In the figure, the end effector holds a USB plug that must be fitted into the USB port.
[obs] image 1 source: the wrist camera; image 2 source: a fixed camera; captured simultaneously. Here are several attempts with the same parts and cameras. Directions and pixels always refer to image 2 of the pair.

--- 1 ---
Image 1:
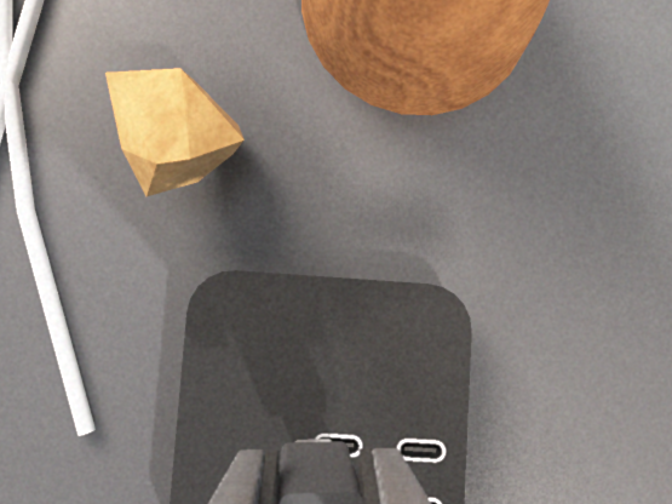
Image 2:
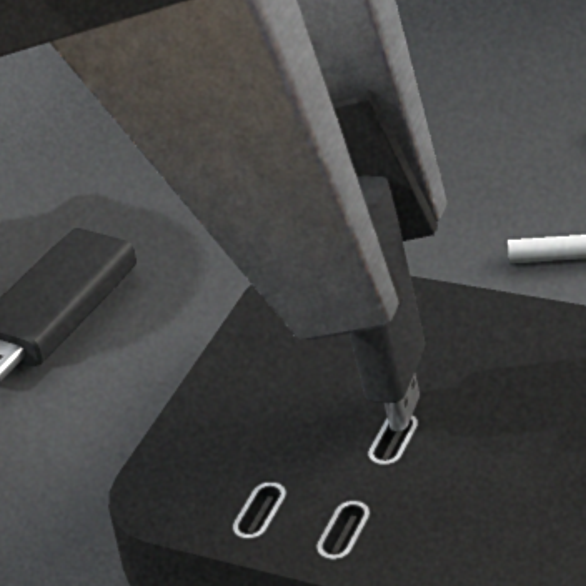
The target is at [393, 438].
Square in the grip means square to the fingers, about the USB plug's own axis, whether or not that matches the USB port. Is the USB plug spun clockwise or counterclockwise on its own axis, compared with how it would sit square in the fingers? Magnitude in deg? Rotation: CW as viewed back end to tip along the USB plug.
0 deg
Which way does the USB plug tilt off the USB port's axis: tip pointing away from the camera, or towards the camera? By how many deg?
towards, 1 deg
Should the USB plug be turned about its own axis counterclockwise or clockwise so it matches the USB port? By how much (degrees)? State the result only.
clockwise, 5 deg
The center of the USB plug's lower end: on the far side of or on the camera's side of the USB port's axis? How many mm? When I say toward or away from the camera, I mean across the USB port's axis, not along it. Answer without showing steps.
far side, 5 mm
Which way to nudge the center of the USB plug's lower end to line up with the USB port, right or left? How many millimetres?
left, 2 mm

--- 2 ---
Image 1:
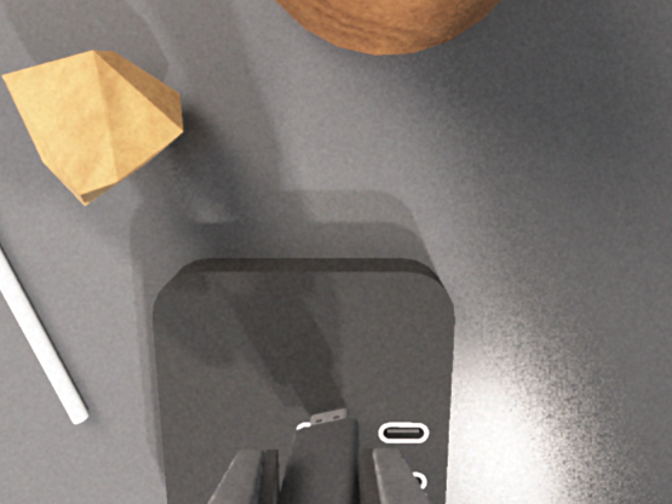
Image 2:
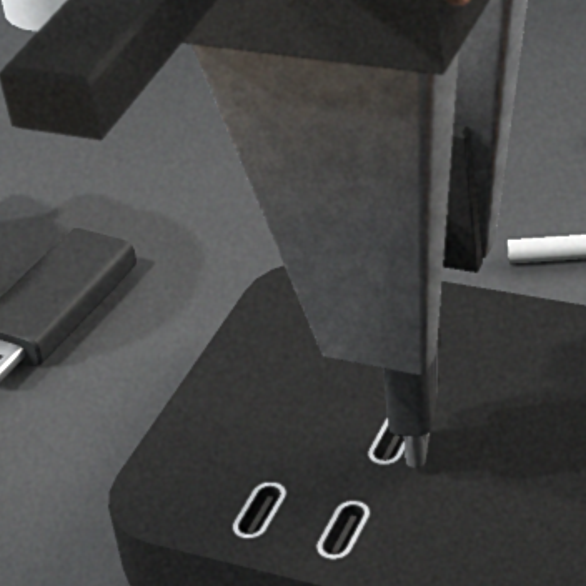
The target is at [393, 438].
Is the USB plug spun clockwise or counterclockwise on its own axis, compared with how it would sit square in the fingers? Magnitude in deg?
counterclockwise, 15 deg
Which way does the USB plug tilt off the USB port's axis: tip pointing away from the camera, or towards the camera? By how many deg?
towards, 3 deg
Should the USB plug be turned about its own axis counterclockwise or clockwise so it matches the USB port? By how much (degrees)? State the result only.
clockwise, 15 deg
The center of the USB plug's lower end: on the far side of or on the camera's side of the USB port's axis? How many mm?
camera's side, 4 mm
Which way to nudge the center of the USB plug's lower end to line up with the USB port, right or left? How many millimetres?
left, 3 mm

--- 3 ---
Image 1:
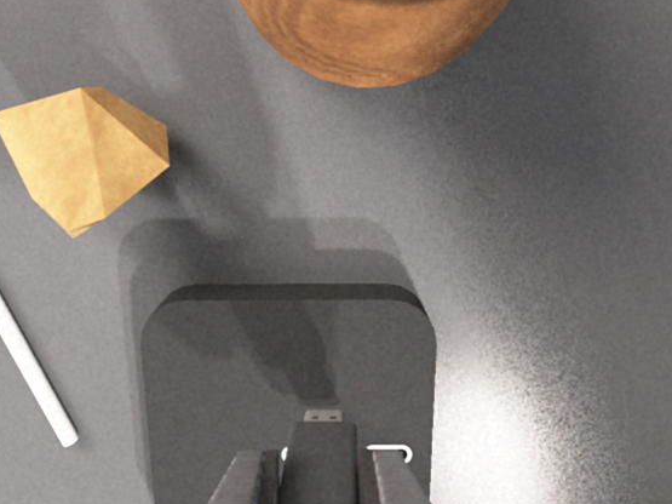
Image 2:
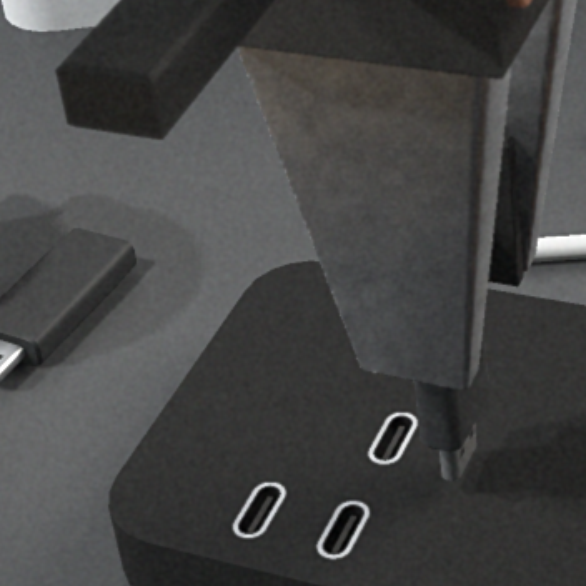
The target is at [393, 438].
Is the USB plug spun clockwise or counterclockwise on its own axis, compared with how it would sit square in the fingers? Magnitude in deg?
0 deg
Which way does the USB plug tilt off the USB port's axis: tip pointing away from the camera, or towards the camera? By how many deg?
towards, 2 deg
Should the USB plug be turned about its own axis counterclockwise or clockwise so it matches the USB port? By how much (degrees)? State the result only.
0 deg
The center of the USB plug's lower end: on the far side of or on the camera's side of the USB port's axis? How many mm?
camera's side, 8 mm
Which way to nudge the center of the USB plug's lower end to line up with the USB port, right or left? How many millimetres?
left, 8 mm
